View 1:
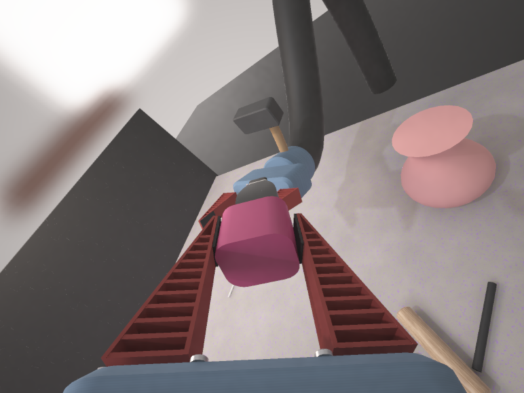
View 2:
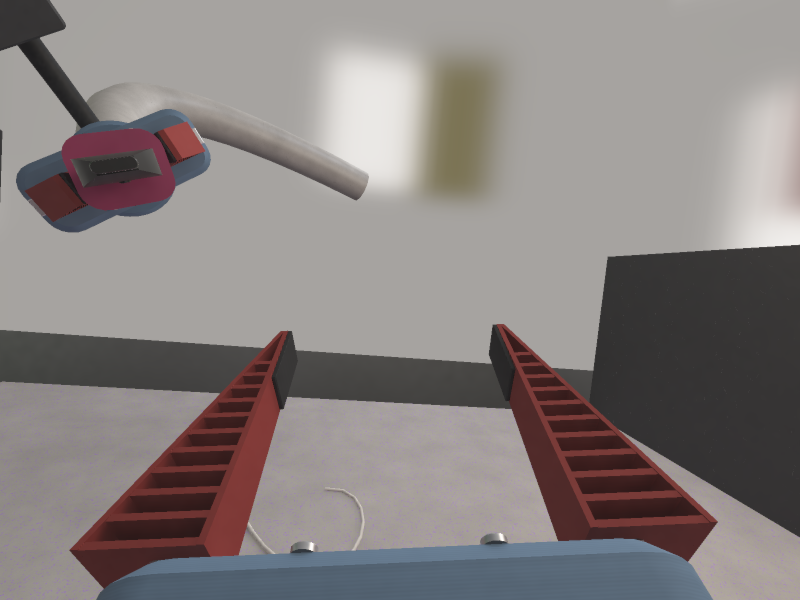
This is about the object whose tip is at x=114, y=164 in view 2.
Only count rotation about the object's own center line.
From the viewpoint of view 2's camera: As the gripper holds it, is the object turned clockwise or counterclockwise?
clockwise

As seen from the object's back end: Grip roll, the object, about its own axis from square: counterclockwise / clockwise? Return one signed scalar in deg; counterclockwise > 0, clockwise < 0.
+15.6

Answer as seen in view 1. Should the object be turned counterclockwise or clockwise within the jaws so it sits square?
clockwise

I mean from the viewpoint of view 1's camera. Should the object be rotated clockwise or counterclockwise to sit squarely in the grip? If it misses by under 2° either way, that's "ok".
clockwise
